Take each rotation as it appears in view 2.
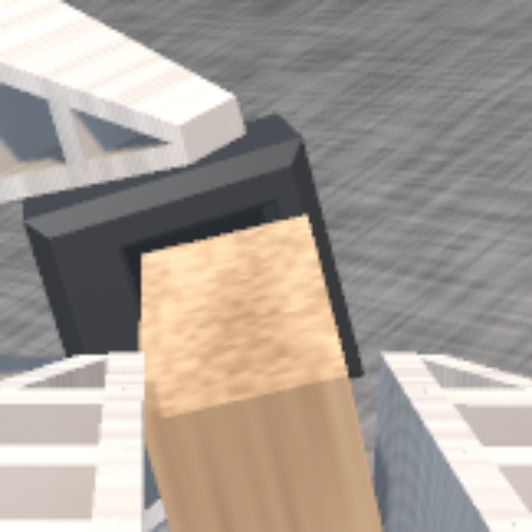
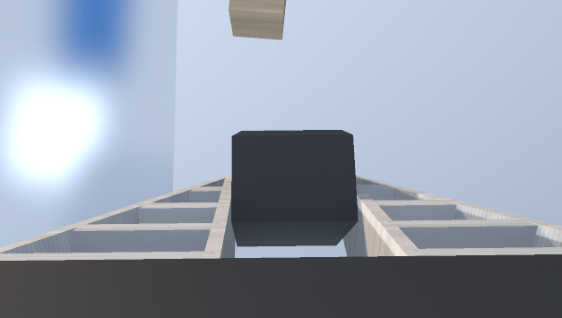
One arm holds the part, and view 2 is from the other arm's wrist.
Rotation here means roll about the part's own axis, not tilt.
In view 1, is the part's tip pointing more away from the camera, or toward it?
away
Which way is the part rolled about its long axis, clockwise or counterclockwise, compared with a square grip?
clockwise
